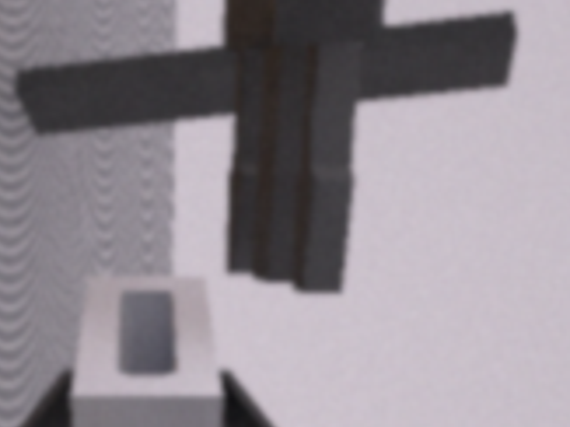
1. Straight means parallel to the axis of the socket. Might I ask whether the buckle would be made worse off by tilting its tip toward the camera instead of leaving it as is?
Yes
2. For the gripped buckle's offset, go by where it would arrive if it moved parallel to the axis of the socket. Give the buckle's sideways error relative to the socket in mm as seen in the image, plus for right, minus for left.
+16.3 mm
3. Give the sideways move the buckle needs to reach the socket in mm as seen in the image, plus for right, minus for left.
-16.3 mm
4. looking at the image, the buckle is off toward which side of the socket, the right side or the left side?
the right side
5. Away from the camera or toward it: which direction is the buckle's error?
Away from the camera.
